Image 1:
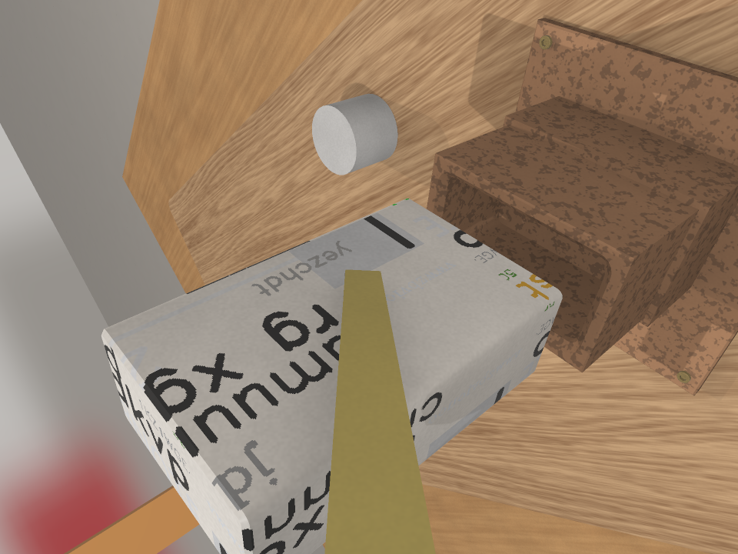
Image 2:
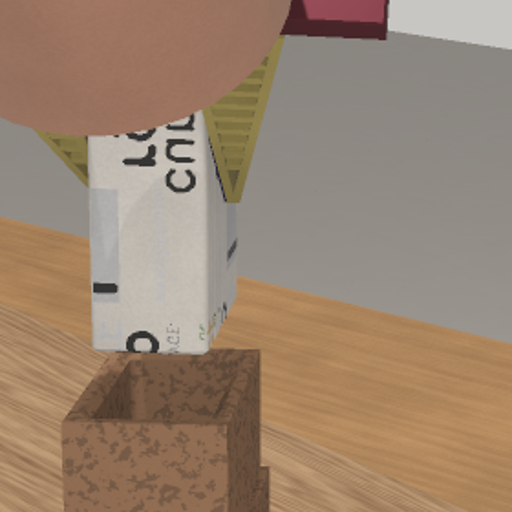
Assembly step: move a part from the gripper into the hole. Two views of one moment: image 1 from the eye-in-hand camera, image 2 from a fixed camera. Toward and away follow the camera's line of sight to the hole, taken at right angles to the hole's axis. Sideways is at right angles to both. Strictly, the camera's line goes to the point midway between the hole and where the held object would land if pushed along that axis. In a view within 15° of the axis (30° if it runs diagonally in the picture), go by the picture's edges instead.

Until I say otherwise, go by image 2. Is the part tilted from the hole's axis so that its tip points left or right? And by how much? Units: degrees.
0°

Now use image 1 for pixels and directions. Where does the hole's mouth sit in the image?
x=505, y=260

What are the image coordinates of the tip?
x=469, y=281

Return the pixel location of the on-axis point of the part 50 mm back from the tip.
x=306, y=378

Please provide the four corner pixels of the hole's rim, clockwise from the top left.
x=444, y=176, x=605, y=265, x=570, y=349, x=430, y=256

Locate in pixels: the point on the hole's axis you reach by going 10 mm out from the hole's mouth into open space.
x=481, y=274

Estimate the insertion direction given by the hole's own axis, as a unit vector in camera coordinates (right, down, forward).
[0.74, -0.38, 0.55]

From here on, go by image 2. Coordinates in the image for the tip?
x=168, y=324

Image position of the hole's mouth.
x=167, y=383

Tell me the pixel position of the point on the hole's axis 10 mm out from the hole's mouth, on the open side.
x=167, y=343

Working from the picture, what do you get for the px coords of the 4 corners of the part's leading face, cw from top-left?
x=135, y=296, x=233, y=299, x=204, y=354, x=95, y=351

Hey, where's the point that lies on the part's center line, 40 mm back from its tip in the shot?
x=166, y=161

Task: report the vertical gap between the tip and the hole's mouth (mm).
15.0 mm

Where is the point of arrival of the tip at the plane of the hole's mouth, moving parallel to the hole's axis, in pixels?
x=169, y=383

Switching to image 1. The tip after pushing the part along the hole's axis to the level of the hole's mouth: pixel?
x=506, y=259
